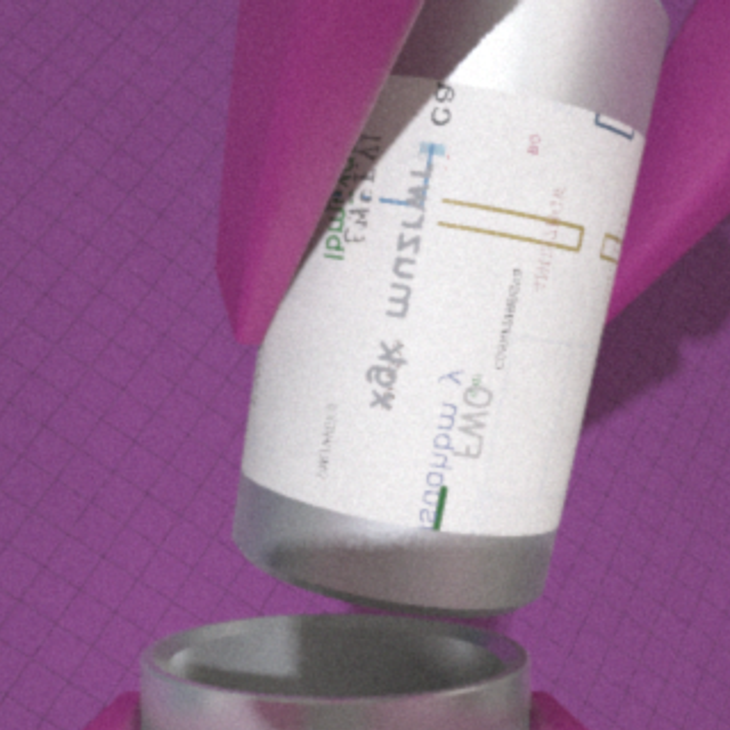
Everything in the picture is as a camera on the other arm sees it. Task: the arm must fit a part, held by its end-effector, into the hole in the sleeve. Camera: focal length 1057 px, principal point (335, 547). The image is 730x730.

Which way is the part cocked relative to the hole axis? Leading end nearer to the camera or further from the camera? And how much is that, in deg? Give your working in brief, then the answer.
If it were straight, the part would be seen about 82° from end-on
It's seen about 75° from end-on
Its back end leans 82 - 75 = 7° nearer to the camera, so its leading end points further from the camera
So: 7° further

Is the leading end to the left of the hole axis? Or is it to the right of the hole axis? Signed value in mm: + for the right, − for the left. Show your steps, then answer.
Leading end at (385, 567), hole at (335, 648)
Gap along the axis ≈ 12.2 mm
Pushed straight in, it lands at (384, 642)
Its miss has a component of 49.5 px to the right
Scale that way ≈ 6.32 px/mm
Offset = 49.5 / 6.32 = 7.8 mm
So: 7.8

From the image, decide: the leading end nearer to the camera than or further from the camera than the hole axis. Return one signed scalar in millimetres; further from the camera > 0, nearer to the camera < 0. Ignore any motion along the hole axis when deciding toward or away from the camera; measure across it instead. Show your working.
Leading end at (385, 567), hole at (335, 648)
Gap along the axis ≈ 12.2 mm
Pushed straight in, it lands at (384, 642)
Its miss has a component of 6.2 px further from the camera
Scale that way ≈ 1.39 px/mm
Offset = 6.2 / 1.39 = 4.5 mm
So: 4.5
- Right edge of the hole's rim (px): (503, 649)
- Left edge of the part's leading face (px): (243, 544)
